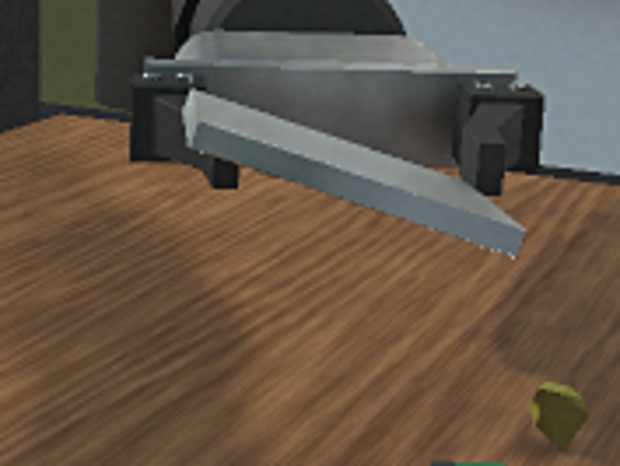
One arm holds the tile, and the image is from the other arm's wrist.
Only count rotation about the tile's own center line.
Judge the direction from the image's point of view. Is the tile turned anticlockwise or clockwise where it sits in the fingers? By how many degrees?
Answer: clockwise, 17°
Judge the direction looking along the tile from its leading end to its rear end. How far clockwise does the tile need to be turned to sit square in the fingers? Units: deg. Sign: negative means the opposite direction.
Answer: -17
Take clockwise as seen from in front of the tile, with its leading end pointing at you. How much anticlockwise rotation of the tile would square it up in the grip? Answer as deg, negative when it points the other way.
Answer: +17
